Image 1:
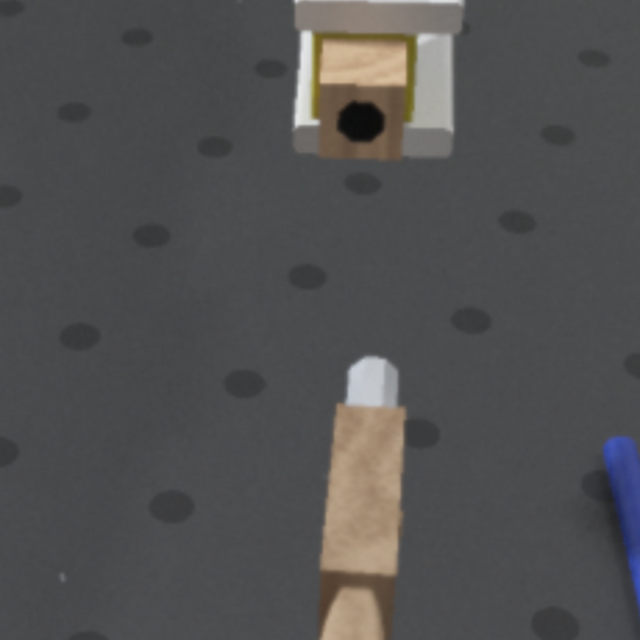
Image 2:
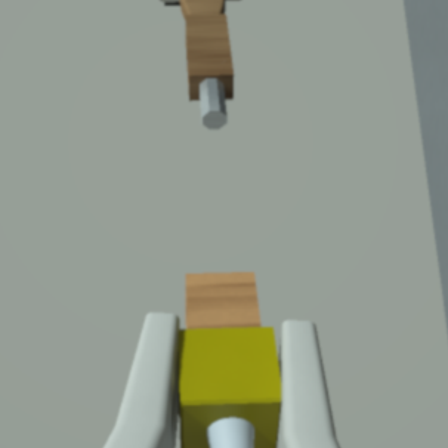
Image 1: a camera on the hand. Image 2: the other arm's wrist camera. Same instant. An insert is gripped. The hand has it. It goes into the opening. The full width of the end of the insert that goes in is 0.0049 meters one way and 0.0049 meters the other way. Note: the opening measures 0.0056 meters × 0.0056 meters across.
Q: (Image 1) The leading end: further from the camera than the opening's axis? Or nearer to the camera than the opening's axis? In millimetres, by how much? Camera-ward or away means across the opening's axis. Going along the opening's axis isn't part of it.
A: Further, 2.1 mm
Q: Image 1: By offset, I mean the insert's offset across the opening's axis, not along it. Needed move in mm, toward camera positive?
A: 2.1 mm
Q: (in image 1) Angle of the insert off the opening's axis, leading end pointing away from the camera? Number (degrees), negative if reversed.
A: 0
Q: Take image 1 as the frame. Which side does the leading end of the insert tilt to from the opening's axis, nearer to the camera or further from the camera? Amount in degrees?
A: 0 degrees
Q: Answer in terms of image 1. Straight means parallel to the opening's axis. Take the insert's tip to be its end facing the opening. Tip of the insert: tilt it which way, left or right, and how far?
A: 2° to the left
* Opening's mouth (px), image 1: x=361, y=122
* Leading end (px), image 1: x=373, y=376
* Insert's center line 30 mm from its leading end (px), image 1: x=357, y=584
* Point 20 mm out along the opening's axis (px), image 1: x=356, y=210
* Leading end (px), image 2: x=214, y=120
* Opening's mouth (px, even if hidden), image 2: x=219, y=296
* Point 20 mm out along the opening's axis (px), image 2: x=211, y=207
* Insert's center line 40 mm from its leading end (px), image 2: x=204, y=10
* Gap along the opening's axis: 47.6 mm
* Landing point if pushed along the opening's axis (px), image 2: x=232, y=306
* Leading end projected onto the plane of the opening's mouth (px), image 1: x=380, y=137
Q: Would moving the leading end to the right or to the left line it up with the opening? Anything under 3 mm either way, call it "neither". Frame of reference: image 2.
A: neither
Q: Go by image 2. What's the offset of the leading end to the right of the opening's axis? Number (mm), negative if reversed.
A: 1.9
